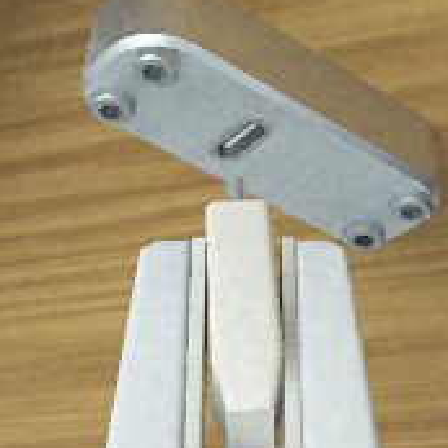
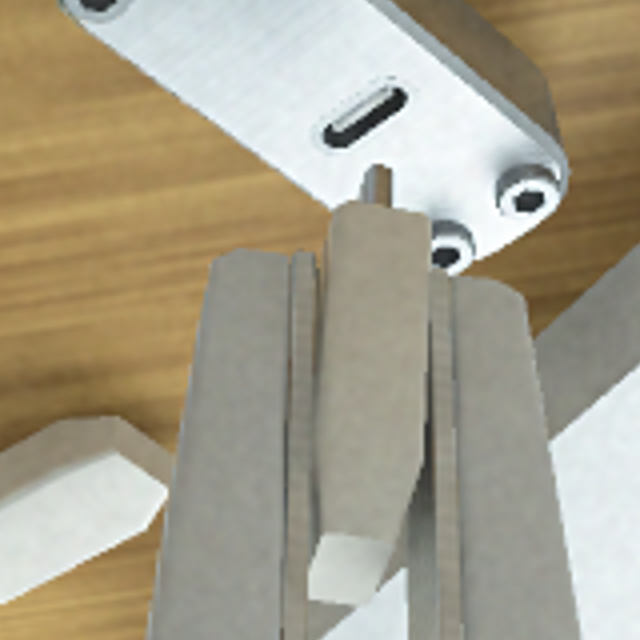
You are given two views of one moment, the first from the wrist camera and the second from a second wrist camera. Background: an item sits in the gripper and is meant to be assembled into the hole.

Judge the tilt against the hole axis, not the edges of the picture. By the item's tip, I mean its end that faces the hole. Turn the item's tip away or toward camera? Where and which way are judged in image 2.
away
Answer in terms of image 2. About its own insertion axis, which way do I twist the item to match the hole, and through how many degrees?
Clockwise, through 38 degrees.
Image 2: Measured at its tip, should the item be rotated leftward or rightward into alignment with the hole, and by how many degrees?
Leftward, 9°
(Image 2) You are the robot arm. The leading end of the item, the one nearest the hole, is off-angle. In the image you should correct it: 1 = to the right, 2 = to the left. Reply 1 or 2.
2
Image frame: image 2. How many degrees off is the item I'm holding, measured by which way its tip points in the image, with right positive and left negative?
9°
